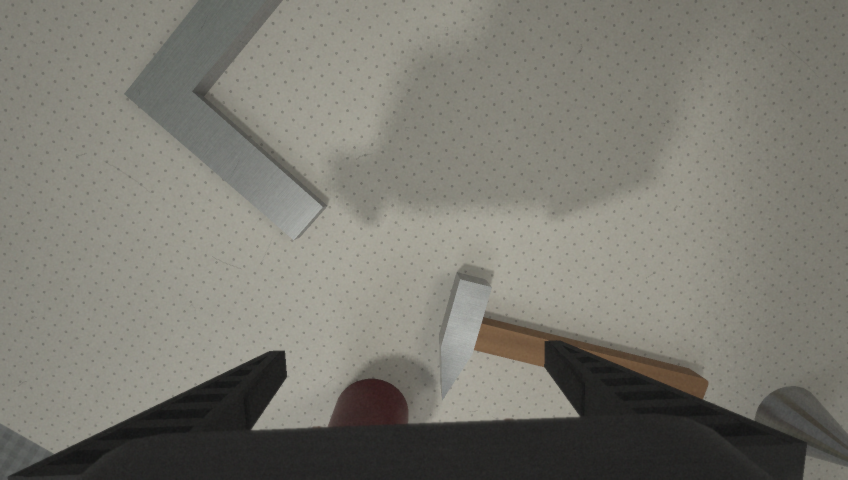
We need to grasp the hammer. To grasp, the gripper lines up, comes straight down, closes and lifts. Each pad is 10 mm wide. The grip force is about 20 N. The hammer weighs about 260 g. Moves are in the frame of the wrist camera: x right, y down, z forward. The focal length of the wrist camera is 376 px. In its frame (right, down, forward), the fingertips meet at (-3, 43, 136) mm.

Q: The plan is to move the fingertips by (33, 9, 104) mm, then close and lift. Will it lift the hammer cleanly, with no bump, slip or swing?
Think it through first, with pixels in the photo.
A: Open fingertips: (398, 324) and (543, 319)
Their height above the table: 27 mm
Way in: clear.
Between the pads: nothing. They close 5 mm short of it.
Answer: No

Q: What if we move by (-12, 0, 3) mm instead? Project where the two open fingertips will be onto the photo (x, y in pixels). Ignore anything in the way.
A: (257, 360) and (509, 351)

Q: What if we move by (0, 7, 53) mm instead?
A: (325, 342) and (510, 335)
